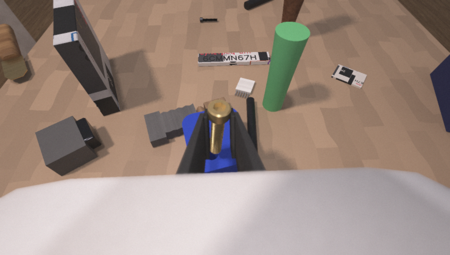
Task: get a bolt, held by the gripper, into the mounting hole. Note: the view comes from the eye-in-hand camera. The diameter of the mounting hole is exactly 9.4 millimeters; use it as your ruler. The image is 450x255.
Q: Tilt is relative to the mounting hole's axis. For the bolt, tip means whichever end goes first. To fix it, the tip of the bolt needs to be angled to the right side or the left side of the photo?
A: It needs to be angled to the right side.

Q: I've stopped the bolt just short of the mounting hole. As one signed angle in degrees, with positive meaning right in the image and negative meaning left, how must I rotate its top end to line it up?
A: -5°

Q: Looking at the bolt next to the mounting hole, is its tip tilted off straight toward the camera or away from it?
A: Its tip is tilted off toward the camera.

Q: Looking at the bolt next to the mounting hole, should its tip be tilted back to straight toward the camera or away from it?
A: Its tip should be tilted back away from the camera.

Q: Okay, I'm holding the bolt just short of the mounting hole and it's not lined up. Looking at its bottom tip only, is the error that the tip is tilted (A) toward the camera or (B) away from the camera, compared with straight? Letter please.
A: A

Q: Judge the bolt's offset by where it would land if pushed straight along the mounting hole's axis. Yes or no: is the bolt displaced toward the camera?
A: Yes

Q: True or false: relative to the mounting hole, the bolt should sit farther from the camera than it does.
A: True

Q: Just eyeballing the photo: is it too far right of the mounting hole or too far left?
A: It's too far right.

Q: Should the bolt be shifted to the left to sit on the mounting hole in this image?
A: Yes

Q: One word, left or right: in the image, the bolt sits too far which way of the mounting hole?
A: right
